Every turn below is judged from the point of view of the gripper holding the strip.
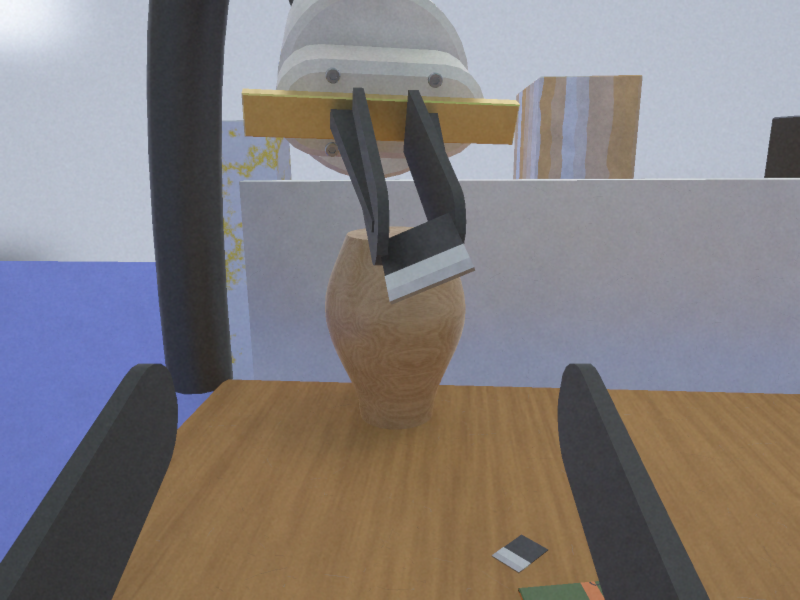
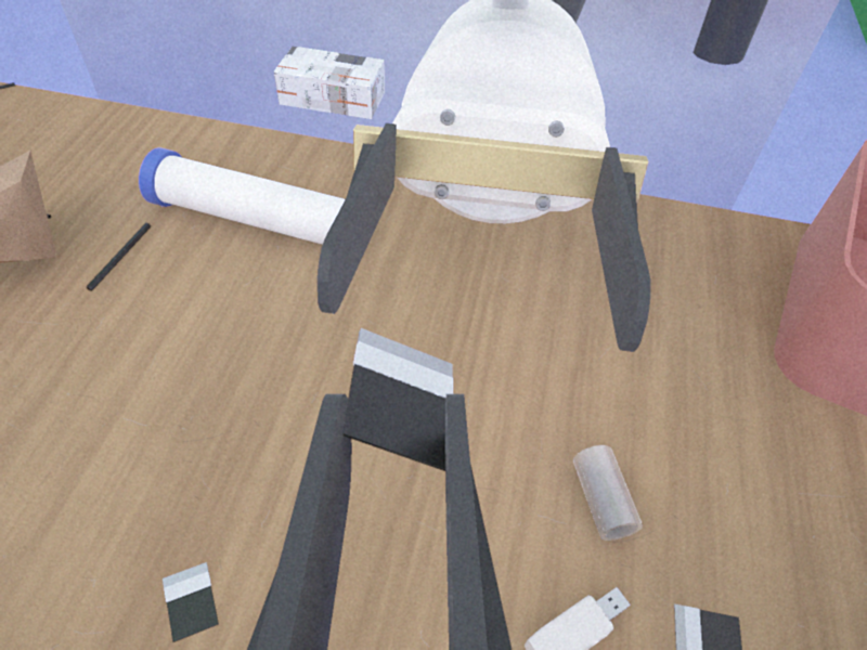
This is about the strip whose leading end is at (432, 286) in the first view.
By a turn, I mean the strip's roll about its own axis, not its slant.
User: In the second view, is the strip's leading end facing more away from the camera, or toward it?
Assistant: away

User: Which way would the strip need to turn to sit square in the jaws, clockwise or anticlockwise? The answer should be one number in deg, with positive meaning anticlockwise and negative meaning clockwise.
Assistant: 26
